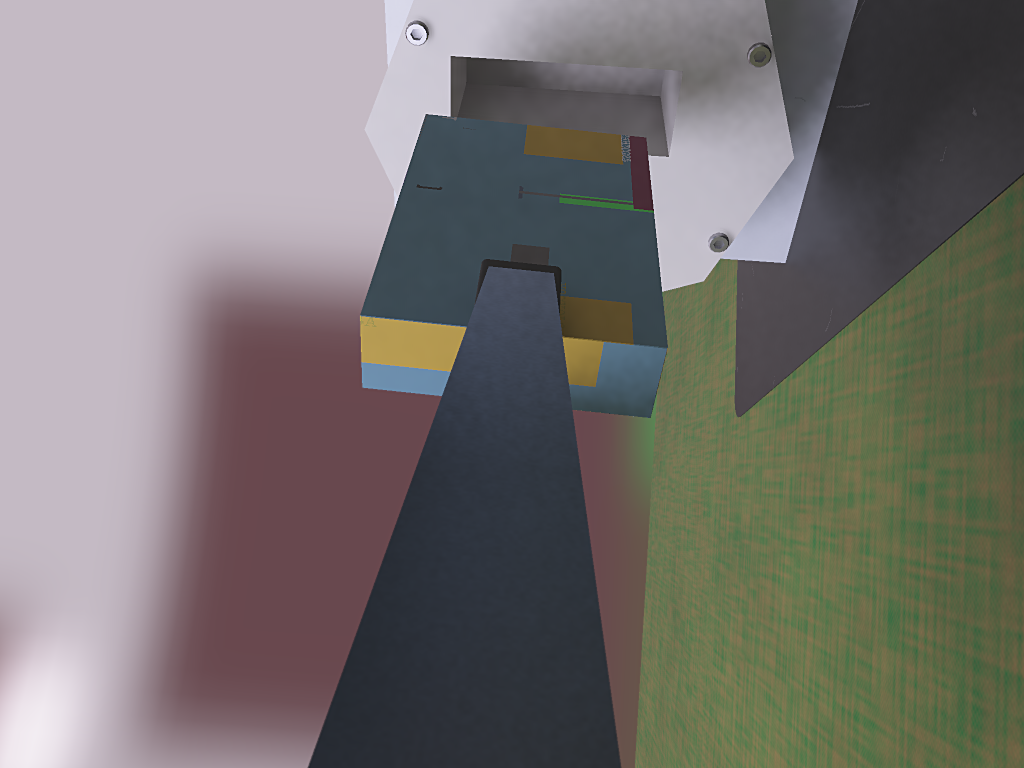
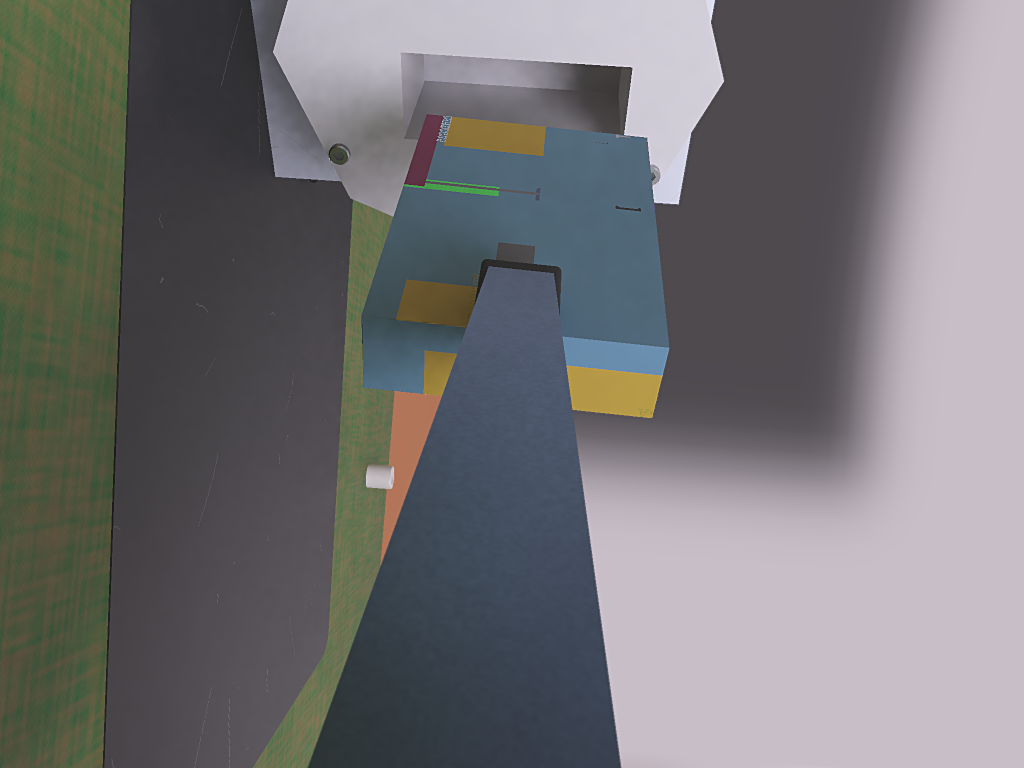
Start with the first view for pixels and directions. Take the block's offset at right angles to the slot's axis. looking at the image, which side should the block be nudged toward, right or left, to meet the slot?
right
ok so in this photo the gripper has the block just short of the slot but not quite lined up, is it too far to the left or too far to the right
too far to the left
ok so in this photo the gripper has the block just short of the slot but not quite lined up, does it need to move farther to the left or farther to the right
farther to the right
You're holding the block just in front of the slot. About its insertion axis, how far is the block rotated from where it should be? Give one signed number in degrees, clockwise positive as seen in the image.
+2°
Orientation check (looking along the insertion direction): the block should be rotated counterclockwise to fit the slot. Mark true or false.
True
